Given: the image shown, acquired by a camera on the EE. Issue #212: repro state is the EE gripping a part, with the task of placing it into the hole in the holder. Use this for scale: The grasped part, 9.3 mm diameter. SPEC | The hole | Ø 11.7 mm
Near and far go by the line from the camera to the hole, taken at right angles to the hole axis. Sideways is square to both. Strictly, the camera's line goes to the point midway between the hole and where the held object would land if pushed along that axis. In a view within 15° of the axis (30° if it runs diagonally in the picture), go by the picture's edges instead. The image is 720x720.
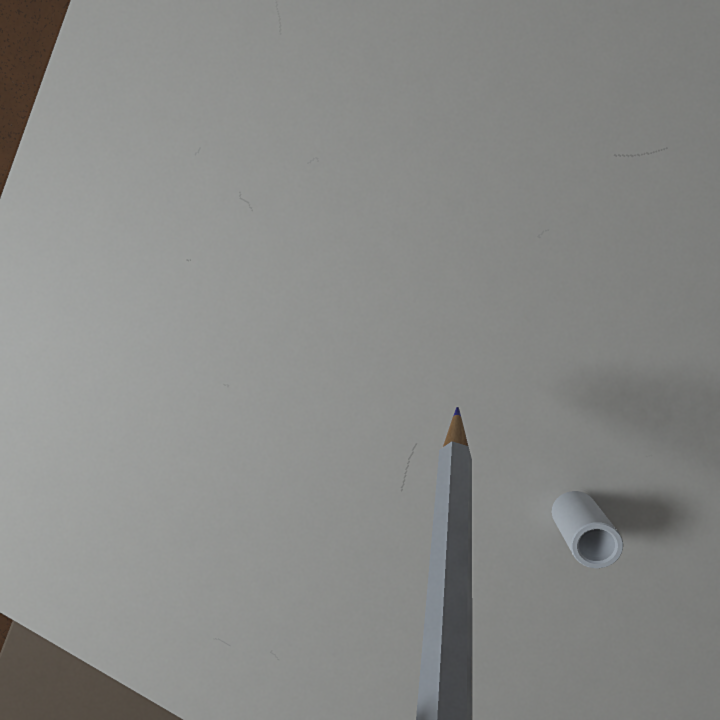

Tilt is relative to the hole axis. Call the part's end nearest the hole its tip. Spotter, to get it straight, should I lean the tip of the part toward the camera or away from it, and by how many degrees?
Away from the camera, 15°
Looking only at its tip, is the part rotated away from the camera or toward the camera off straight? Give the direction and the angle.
Toward the camera, 15°
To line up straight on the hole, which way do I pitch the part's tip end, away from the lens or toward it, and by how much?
Away from the lens, 15°
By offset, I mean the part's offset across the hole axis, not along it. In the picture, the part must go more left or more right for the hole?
More right
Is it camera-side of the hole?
Yes.
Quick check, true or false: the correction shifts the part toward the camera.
False
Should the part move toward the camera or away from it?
away
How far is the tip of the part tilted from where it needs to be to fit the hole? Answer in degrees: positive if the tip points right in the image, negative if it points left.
+14°
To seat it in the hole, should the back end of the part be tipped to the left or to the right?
right
